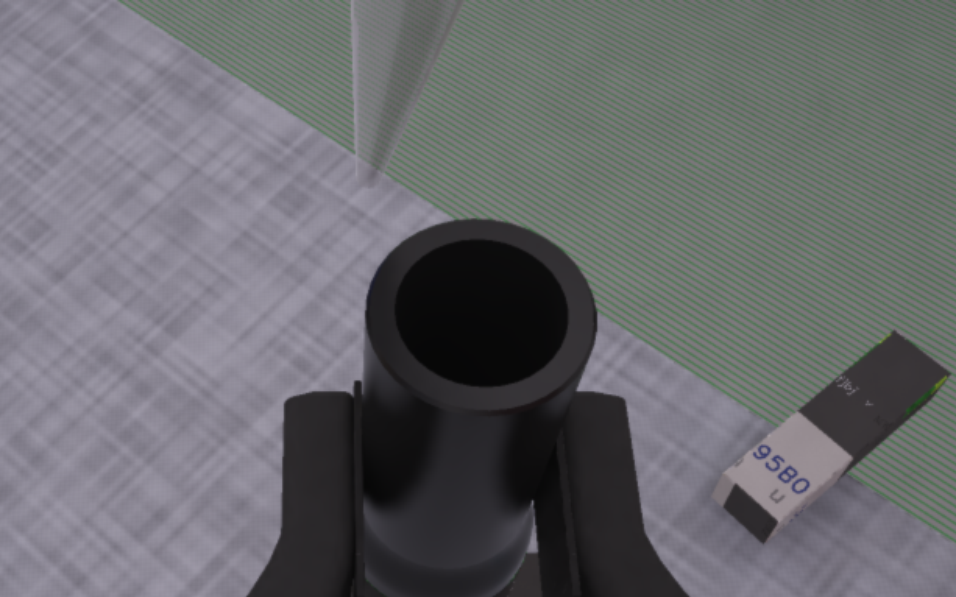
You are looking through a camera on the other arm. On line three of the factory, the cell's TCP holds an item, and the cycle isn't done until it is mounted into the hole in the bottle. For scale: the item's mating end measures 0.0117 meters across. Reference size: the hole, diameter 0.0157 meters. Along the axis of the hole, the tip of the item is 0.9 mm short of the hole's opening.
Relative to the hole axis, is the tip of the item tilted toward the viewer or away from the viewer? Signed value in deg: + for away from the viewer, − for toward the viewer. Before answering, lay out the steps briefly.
If it were straight, the item would be seen about 39° from end-on
It's seen about 32° from end-on
Its tail end leans 39 - 32 = 7° toward the viewer, so its tip points away from the viewer
Answer: 7

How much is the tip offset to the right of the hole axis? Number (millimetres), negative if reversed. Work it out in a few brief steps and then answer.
Tip at (368, 177), hole at (481, 310)
Gap along the axis ≈ 0.9 mm
Pushed straight in, it lands at (368, 183)
Its miss has a component of 126.7 px to the left
Scale that way ≈ 10.77 px/mm
Offset = 126.7 / 10.77 = 11.8 mm
Answer: -11.8

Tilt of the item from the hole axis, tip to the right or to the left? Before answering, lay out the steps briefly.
Tip at (368, 177)
20 mm back along its center line: (396, 40)
If it were straight, that would be at (373, 13)
The difference has a component of 26.7 px to the right
At about 12.72 px/mm, that's 26.7 / 12.72 = 2.1 mm
Its tail end leans asin(2.1 / 20) = 6° that way, so its tip points to the left
Answer: left

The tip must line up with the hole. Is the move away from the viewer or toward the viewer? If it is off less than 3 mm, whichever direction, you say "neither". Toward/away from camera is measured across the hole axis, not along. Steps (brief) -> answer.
Tip at (368, 177), hole at (481, 310)
Gap along the axis ≈ 0.9 mm
Pushed straight in, it lands at (368, 183)
Its miss has a component of 115.8 px away from the viewer
Scale that way ≈ 8.89 px/mm
Offset = 115.8 / 8.89 = 13.0 mm
Answer: toward

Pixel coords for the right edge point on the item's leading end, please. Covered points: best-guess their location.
(380, 179)
